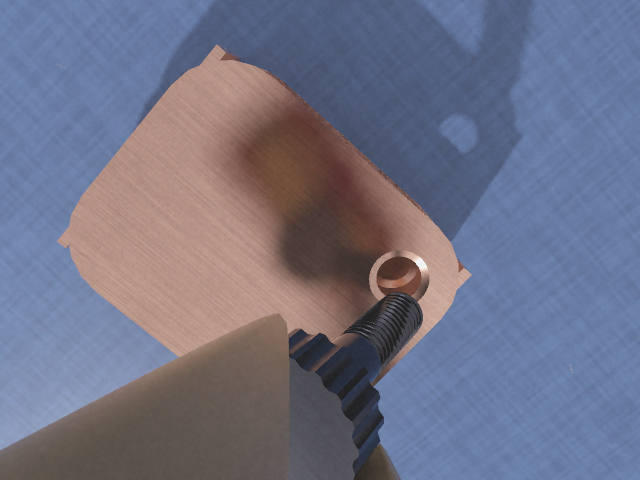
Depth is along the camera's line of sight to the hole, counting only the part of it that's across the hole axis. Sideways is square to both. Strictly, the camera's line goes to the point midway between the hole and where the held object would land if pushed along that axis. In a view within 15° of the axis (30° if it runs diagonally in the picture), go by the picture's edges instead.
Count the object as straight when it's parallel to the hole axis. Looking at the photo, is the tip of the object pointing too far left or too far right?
It's pointing too far right.

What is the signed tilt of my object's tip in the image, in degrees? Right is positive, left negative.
27.9°

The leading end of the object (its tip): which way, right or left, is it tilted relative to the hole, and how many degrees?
Right, 27.9°

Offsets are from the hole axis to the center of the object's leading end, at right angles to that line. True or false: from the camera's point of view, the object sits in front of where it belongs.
False

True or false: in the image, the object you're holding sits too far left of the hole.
True
